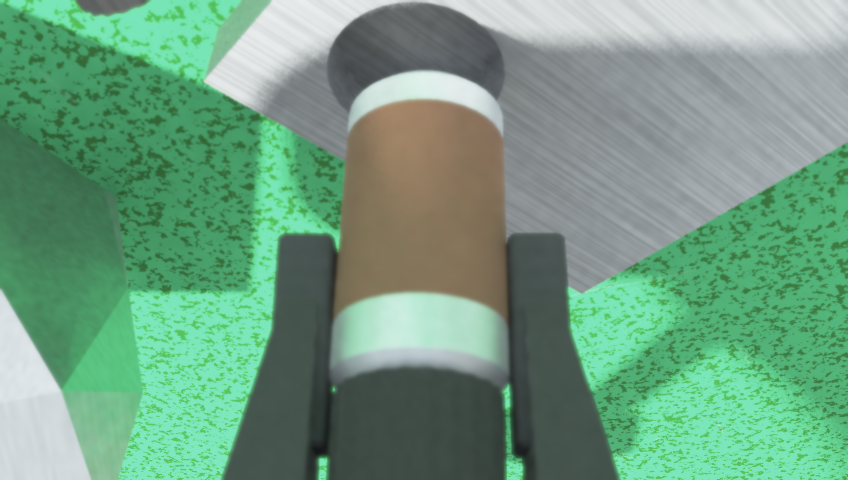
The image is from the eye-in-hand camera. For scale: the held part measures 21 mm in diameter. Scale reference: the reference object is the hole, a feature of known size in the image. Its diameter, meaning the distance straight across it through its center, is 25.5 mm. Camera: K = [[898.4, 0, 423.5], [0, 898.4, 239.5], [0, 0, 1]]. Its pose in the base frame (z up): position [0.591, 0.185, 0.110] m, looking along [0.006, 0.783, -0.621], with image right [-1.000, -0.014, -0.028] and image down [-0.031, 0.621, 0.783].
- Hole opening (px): (415, 75)
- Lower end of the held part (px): (426, 110)
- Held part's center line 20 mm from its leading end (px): (422, 236)
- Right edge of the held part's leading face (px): (487, 112)
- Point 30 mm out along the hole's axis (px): (407, 239)
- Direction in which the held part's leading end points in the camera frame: [0.02, -0.87, 0.49]
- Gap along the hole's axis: 7 mm
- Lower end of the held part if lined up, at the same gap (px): (413, 110)
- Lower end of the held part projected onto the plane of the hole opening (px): (427, 75)
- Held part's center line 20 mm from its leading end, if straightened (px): (422, 222)

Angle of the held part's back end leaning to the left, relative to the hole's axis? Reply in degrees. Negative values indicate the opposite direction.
-1

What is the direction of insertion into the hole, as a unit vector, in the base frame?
[0.00, 0.00, -1.00]

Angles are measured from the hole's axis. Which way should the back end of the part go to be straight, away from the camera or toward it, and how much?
Toward the camera, 9 degrees.

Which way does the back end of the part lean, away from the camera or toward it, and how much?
Away from the camera, 9 degrees.

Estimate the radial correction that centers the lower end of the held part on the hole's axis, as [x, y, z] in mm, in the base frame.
[1.7, 0.1, 0.0]

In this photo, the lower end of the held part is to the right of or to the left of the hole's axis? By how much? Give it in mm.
2 mm right

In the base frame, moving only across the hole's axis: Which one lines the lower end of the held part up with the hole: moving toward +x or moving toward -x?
+x

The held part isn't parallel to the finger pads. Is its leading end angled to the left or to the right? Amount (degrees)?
1 degree right
